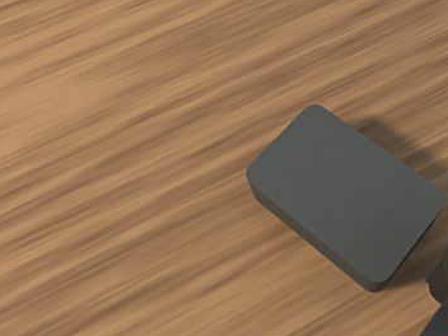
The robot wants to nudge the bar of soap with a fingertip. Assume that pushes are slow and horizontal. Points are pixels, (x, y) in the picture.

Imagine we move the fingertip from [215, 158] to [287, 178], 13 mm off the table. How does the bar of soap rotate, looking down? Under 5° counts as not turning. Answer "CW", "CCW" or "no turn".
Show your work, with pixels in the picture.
In the picture, it goes mostly right.
The center of mass is at [343, 194].
The push's line passes through the center of mass.
Pushing right, through the center of mass, slides it with almost no turn.
Answer: no turn
